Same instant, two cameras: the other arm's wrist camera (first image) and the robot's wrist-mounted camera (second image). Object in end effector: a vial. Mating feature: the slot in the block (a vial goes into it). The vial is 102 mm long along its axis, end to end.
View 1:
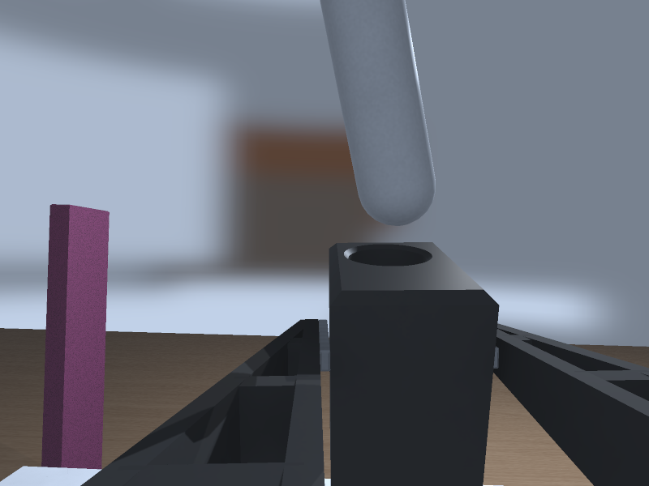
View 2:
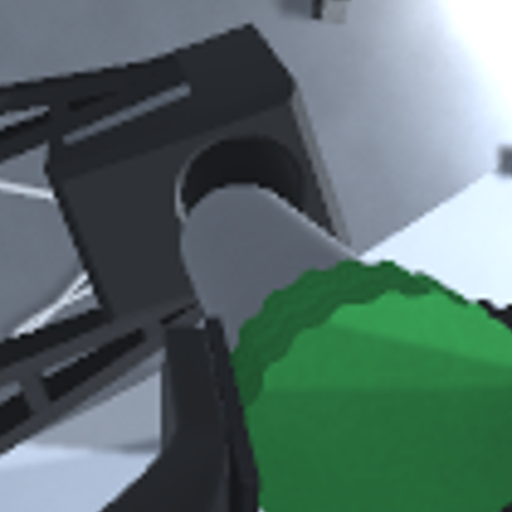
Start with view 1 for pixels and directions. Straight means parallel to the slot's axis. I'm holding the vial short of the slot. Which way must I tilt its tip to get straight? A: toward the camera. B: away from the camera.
B
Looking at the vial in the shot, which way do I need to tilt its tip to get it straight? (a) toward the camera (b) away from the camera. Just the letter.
b
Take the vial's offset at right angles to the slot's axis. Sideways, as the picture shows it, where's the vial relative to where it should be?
Too far right
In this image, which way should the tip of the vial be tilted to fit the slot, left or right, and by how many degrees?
Left, 12 degrees
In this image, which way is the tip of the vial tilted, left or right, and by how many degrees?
Right, 12 degrees
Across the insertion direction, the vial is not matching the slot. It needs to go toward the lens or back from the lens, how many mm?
Back from the lens, 3 mm.
